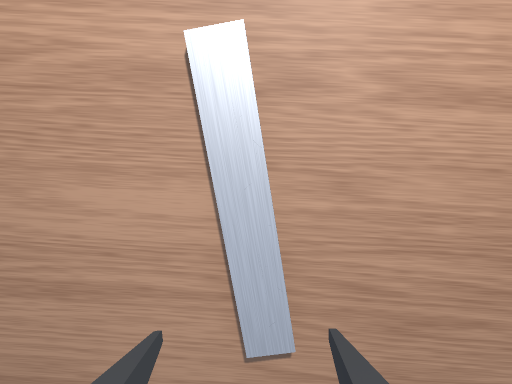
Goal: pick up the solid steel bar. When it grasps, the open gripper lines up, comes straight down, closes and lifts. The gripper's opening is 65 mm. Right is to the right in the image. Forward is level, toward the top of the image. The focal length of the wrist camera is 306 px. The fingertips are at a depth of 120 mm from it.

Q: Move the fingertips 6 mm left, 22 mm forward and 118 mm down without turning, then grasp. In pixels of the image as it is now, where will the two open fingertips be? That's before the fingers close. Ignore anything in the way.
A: [203, 206] and [289, 204]

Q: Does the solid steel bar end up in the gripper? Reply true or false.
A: true

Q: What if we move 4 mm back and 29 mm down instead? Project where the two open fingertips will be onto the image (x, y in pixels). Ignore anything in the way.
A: [182, 305] and [315, 302]

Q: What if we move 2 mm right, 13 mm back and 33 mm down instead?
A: [189, 314] and [318, 312]

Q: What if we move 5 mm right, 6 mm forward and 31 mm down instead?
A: [191, 281] and [325, 279]

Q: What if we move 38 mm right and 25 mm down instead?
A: [259, 301] and [399, 299]

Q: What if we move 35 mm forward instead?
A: [156, 252] and [333, 248]
